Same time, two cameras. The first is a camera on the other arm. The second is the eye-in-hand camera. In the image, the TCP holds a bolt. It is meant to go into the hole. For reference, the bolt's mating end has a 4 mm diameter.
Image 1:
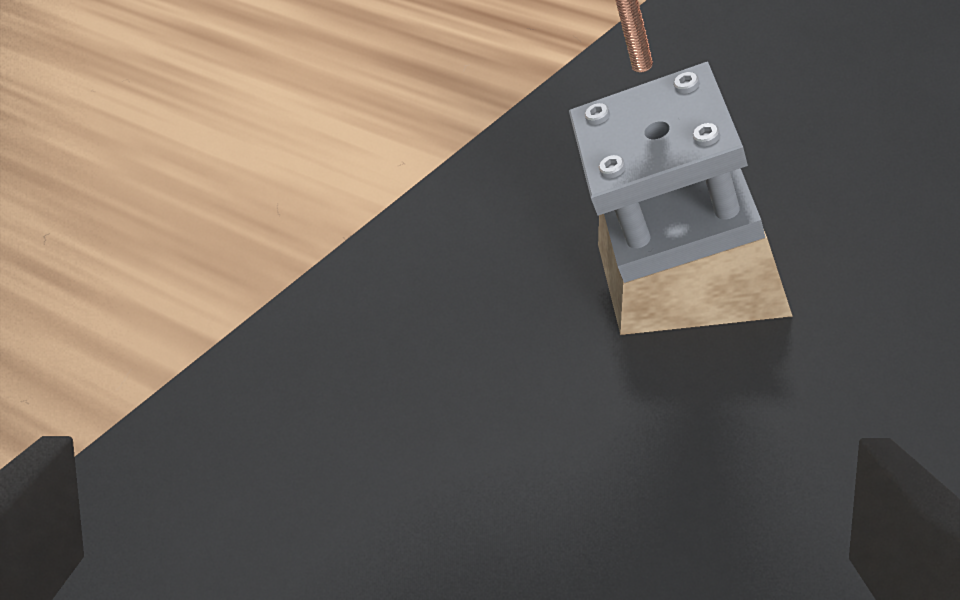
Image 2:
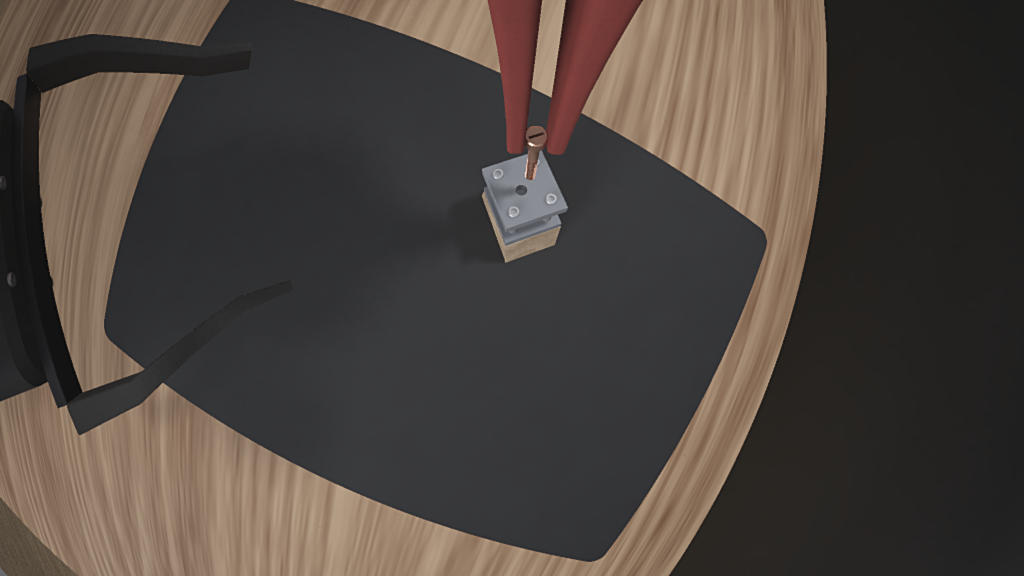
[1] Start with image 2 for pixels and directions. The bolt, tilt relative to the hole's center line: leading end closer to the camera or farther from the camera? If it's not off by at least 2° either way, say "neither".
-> farther
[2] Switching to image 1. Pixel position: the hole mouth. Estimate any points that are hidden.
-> (656, 130)
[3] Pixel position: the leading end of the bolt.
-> (642, 65)
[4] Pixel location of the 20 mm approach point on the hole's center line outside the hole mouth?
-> (631, 50)
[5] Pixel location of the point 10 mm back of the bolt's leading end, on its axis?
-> (632, 23)
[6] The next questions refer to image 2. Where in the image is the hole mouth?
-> (521, 190)
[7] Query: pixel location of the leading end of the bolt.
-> (530, 175)
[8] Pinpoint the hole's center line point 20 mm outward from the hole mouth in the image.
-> (523, 168)
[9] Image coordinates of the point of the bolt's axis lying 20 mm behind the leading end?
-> (533, 153)
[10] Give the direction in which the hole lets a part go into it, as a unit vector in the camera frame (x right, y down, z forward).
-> [0.00, 0.20, 0.98]
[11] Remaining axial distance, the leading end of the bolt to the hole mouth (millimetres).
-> 13.9 mm
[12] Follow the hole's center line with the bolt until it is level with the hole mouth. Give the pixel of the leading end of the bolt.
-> (527, 190)
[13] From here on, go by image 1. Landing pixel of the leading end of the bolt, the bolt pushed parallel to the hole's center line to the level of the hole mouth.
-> (659, 120)
